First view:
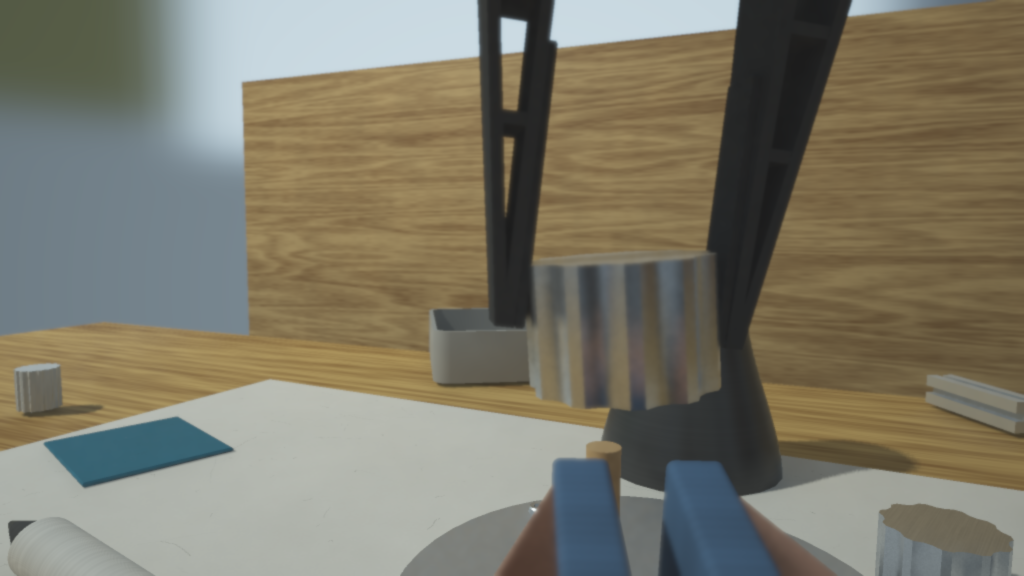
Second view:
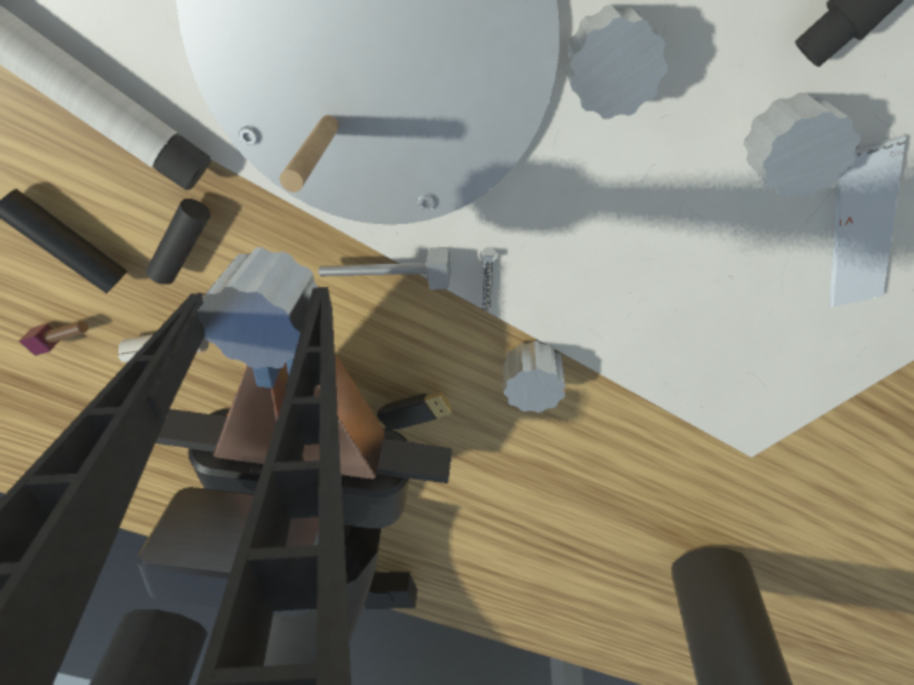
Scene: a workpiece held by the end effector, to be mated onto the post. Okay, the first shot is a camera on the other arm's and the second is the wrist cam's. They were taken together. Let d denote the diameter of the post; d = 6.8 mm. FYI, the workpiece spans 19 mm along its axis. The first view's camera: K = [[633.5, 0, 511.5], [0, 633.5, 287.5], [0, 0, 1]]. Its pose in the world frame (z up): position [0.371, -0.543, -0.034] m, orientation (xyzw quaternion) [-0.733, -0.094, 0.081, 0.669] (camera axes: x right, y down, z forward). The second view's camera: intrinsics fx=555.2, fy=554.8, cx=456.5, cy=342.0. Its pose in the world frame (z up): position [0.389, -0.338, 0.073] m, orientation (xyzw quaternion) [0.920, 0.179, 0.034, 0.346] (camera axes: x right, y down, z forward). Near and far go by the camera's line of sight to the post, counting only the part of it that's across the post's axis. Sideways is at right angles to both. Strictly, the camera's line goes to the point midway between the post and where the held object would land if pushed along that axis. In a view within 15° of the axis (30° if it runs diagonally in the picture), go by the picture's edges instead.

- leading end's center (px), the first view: [623, 382]
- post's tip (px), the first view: [603, 446]
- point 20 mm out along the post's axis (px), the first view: [605, 345]
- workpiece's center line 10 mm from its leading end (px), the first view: [620, 317]
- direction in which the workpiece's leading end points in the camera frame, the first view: [0.06, 0.99, 0.10]
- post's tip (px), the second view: [291, 181]
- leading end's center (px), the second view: [276, 289]
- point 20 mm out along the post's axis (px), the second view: [269, 214]
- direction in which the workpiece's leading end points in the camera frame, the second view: [0.13, -0.65, 0.75]
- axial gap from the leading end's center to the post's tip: 18.8 mm
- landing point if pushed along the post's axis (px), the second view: [294, 255]
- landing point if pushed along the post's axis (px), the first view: [620, 502]
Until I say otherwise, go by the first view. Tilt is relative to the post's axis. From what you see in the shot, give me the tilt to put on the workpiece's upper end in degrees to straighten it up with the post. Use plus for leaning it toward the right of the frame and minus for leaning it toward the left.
4.0°
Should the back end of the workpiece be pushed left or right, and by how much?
Right, 4.0°
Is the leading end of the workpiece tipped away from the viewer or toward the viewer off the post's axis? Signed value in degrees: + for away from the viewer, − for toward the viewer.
+1.2
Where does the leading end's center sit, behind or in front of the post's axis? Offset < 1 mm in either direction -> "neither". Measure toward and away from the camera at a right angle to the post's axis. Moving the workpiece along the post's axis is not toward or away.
in front
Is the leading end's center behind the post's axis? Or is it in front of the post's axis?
in front
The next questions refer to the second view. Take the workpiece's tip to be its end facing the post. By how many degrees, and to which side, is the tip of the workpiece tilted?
3.3° to the right
